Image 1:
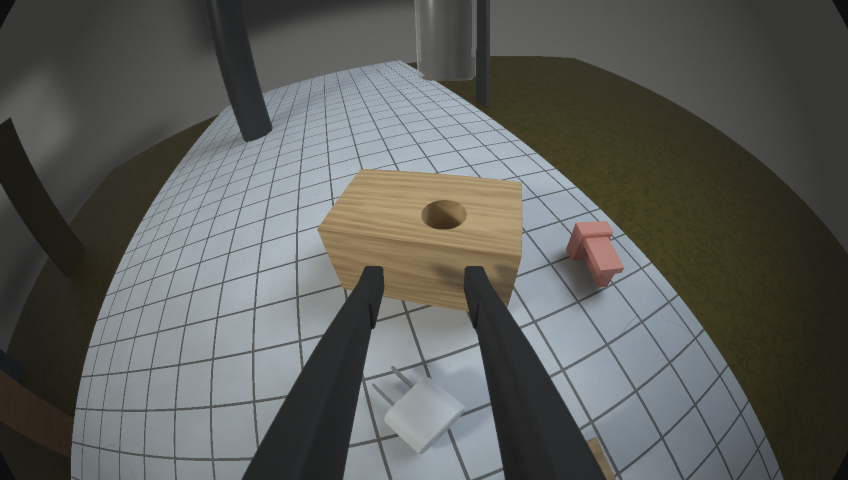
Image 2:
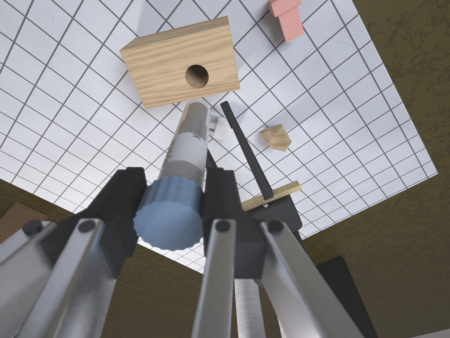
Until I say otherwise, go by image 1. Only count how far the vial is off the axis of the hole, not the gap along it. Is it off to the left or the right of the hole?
right
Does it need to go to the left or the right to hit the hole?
left
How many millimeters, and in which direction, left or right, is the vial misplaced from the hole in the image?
3 mm, right
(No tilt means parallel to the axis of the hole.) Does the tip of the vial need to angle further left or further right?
Further right
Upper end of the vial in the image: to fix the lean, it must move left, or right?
left
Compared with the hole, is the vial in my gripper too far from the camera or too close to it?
It's too close to the camera.
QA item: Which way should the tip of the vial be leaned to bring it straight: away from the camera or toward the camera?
The tip should be leaned 5° away from the camera.
